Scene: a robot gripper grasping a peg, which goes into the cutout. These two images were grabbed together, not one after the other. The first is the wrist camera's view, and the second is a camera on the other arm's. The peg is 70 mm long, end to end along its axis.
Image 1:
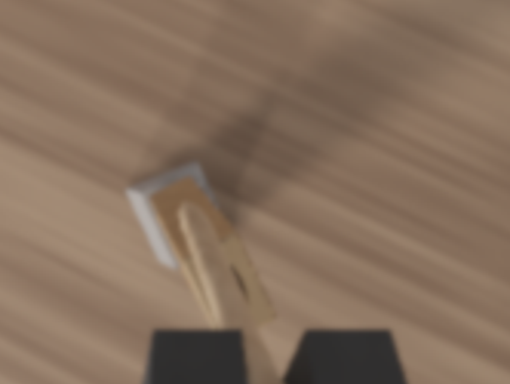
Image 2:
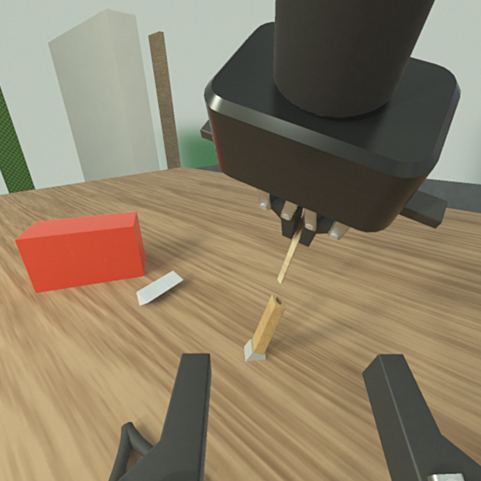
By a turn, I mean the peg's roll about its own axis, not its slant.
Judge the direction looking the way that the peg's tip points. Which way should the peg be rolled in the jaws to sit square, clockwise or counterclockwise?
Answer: clockwise

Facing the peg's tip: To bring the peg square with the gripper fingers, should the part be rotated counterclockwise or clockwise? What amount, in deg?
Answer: counterclockwise, 30°

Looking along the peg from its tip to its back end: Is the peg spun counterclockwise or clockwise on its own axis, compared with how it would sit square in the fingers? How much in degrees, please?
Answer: clockwise, 30°
